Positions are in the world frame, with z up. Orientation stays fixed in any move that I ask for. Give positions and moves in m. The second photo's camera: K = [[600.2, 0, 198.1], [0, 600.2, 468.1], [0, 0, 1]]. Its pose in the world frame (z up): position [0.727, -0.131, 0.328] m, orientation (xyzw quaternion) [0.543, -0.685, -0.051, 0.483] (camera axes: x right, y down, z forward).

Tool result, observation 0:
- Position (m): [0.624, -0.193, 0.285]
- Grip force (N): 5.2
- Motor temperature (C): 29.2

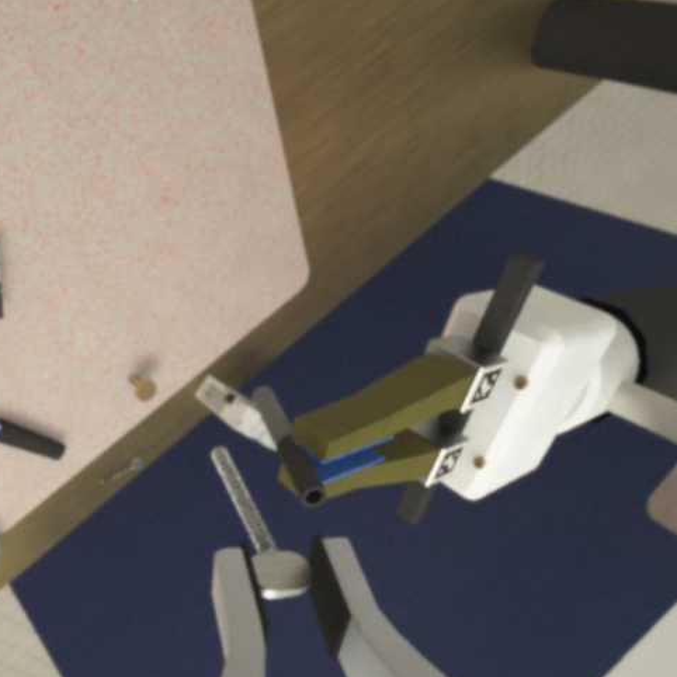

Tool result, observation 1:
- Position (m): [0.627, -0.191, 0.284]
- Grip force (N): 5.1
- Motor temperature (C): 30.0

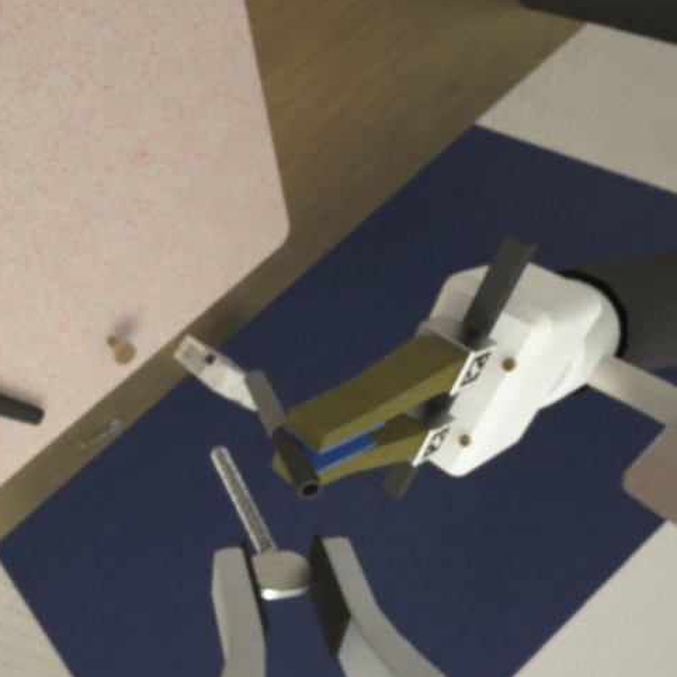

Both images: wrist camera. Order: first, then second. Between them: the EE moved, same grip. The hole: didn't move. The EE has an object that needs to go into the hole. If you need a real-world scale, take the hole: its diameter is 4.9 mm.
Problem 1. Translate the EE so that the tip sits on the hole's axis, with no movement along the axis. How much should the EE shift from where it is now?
[-0.019, -0.025, 0.013]
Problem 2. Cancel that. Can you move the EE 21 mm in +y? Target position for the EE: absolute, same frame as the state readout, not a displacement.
[0.627, -0.170, 0.284]
